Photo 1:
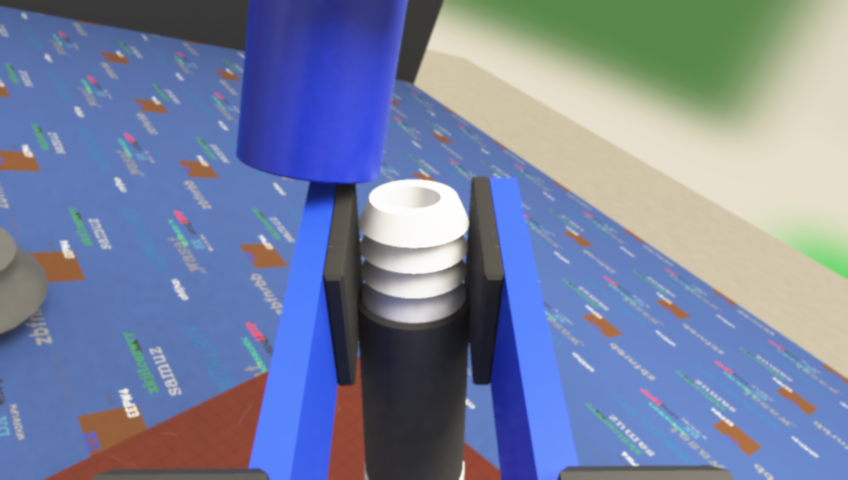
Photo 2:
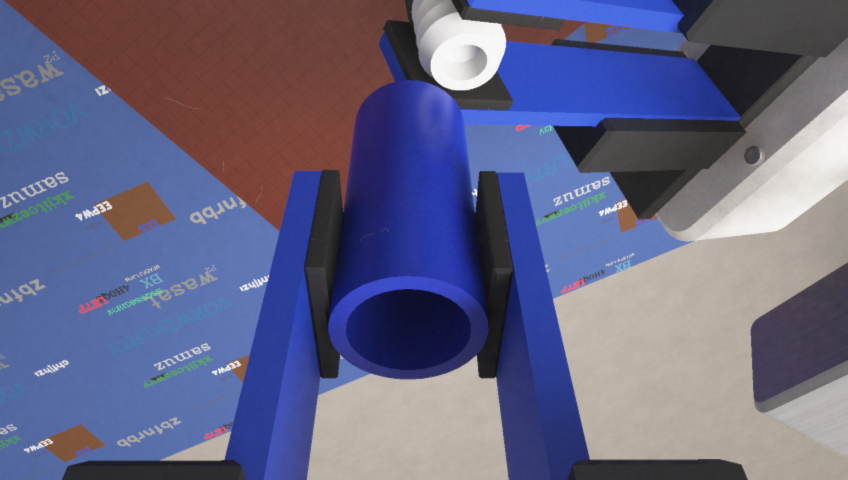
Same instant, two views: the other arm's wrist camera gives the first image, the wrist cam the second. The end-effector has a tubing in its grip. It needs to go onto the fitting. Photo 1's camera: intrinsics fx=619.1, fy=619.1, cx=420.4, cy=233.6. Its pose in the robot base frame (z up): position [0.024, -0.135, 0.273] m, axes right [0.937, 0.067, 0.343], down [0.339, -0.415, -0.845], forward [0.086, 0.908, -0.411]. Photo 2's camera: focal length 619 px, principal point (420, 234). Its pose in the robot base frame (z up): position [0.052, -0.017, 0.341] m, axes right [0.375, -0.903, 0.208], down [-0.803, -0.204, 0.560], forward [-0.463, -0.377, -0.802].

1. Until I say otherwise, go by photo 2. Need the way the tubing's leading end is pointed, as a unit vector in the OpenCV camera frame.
[-0.01, -0.66, 0.75]
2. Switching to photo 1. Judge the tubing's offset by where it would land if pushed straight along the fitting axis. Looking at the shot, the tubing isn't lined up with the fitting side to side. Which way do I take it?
Right
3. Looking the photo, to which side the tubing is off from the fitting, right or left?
Left
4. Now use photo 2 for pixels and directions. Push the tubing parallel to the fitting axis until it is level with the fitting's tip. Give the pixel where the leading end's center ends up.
(408, 119)
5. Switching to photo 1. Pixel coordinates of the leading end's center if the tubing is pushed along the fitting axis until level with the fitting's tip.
(310, 182)
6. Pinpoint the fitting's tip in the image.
(413, 197)
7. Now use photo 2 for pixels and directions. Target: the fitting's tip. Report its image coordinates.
(465, 63)
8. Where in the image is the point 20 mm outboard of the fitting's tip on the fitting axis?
(485, 148)
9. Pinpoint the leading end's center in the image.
(409, 129)
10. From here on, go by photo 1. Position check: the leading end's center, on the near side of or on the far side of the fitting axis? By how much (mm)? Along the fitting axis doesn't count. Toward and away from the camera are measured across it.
6.4 mm to the far side
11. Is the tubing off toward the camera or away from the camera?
away from the camera
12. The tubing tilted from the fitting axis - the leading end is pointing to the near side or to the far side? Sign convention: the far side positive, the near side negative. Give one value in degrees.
-9
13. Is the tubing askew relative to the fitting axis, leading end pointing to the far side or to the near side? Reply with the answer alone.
near side
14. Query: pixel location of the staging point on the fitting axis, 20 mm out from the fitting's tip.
(413, 44)
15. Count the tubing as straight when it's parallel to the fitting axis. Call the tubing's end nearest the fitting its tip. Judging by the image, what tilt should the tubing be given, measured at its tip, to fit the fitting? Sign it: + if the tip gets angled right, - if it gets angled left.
11°
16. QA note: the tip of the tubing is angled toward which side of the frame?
Left
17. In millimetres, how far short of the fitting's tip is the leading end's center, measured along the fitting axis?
2.7 mm
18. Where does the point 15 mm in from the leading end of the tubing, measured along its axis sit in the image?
(322, 55)
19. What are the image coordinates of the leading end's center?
(309, 164)
